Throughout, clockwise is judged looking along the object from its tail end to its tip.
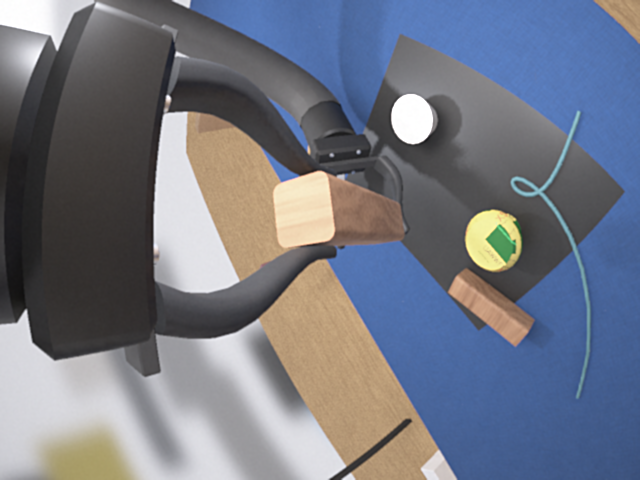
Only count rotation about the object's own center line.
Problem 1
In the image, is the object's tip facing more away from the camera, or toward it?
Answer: Away

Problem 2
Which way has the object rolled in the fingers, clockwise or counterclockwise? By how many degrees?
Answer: 8° counterclockwise
